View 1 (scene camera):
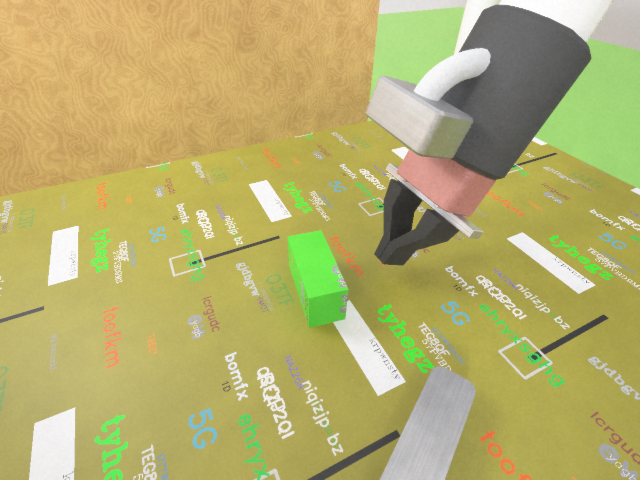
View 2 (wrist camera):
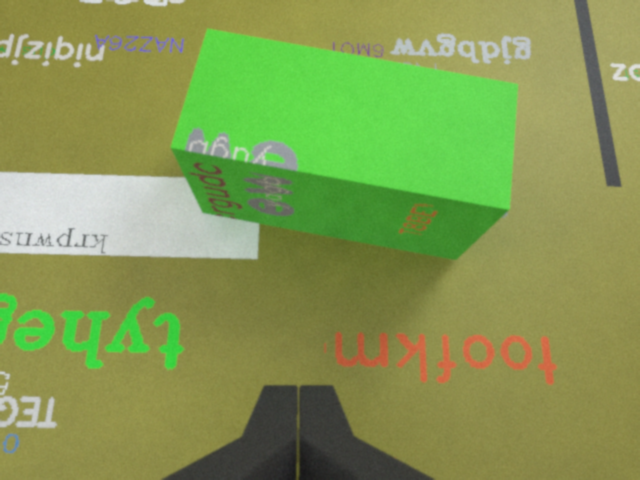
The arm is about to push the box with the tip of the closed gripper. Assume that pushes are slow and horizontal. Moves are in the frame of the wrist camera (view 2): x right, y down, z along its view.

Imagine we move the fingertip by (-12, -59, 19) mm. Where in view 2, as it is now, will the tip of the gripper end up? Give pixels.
(243, 135)

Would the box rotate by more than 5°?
Yes
